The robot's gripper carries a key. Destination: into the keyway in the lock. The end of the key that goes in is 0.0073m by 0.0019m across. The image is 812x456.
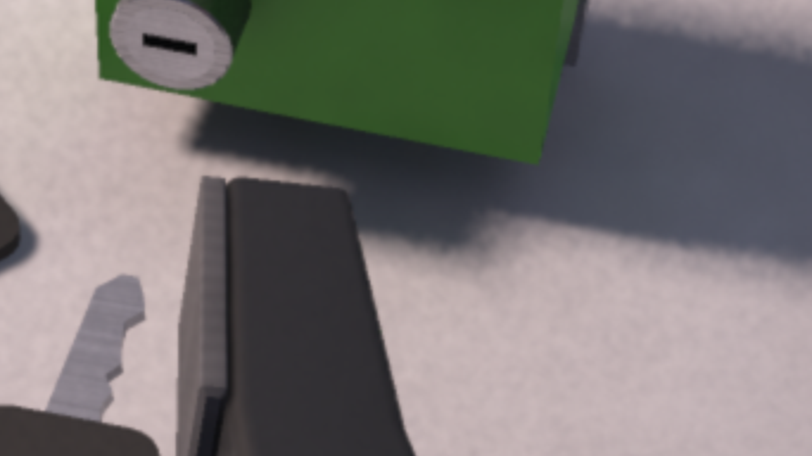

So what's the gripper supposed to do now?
Roll the key 3.4 degrees clockwise, as seen from its back end. Shift the key 7.3 mm left. Then slide it straight in.
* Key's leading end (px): [130, 280]
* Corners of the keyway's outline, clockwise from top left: [142, 32], [197, 43], [197, 55], [142, 45]
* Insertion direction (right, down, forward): [0.28, -0.68, 0.67]

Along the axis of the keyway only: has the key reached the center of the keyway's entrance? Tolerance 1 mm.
No
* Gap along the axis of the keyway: 41.3 mm
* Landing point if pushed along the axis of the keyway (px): [216, 66]
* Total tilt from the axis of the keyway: 0.0 degrees
